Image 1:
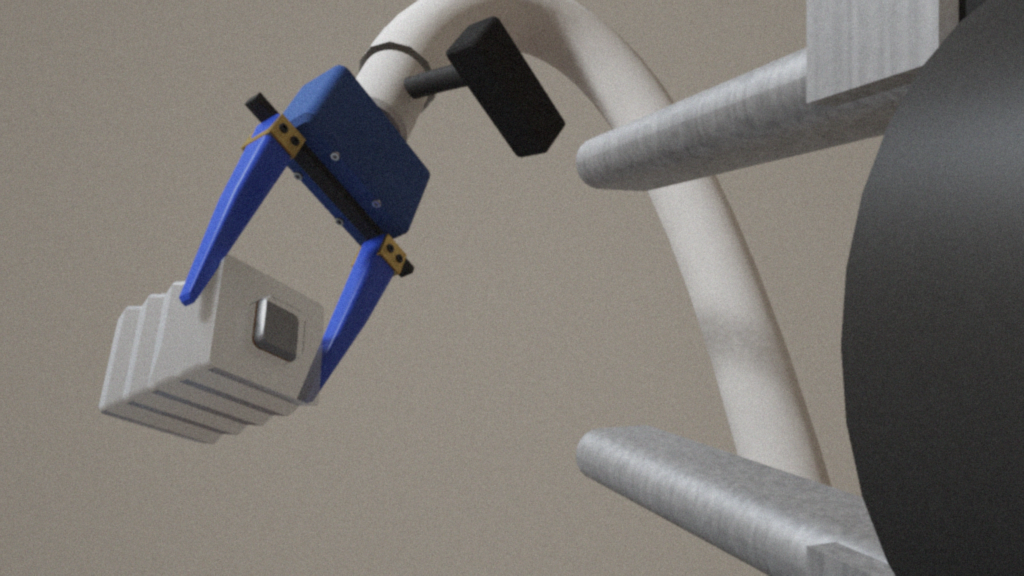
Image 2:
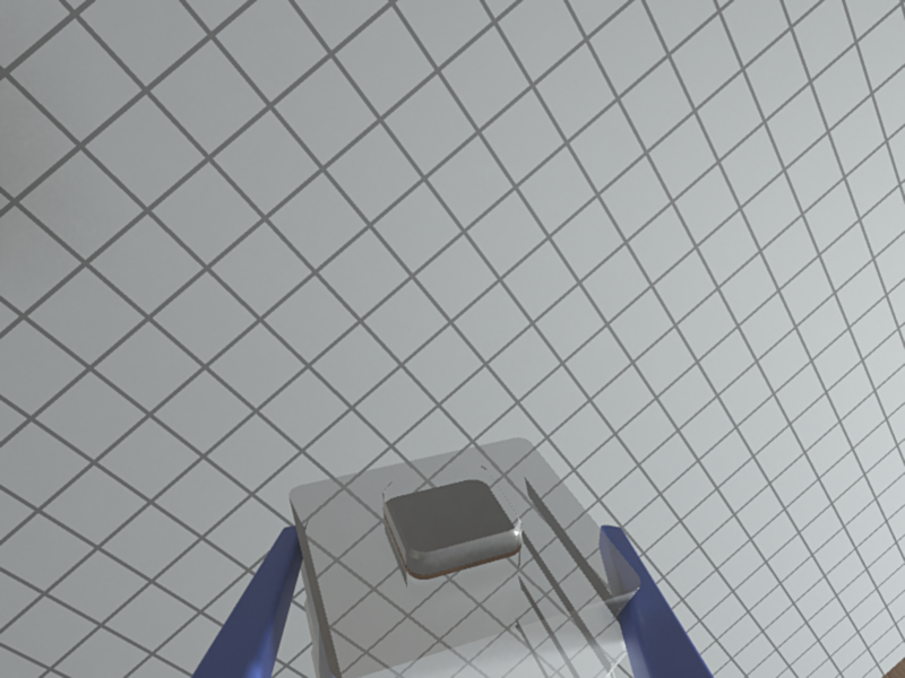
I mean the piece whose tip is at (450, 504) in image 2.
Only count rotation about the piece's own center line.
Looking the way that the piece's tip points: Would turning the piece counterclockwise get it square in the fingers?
Yes
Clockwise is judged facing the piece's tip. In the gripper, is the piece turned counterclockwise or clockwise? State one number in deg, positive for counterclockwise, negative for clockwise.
20
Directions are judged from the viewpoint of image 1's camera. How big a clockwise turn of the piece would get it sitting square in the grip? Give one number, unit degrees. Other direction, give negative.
20
